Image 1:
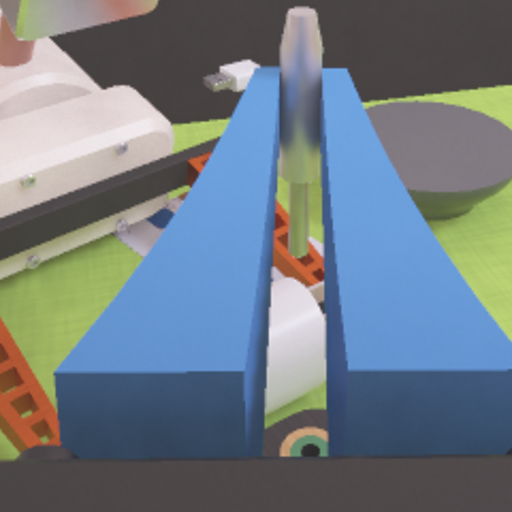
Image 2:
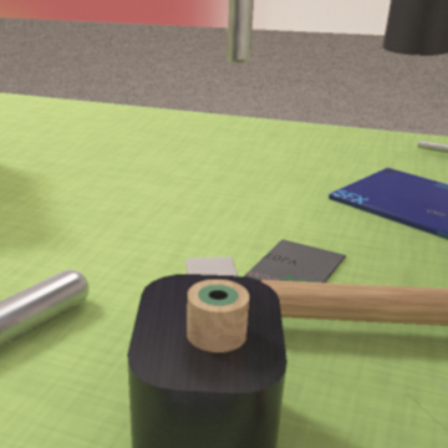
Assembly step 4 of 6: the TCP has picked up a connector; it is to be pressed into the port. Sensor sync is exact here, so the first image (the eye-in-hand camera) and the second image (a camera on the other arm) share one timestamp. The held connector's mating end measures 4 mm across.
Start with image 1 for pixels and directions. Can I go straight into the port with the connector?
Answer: Not yet. Move the connector 3.2 mm to the right and 2.1 mm nearer to the camera. Then slide it straight in.
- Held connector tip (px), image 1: [298, 253]
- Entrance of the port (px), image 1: [310, 451]
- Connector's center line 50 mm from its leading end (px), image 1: [302, 14]
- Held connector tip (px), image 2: [238, 60]
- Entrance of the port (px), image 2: [218, 295]
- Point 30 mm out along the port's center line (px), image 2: [224, 158]
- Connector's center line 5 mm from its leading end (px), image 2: [239, 28]
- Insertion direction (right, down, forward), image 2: [0.02, 0.85, 0.53]
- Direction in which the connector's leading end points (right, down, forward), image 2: [0.02, 0.85, 0.53]
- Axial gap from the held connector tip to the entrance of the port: 47.9 mm
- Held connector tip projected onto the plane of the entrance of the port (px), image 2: [225, 304]
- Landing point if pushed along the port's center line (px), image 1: [295, 443]
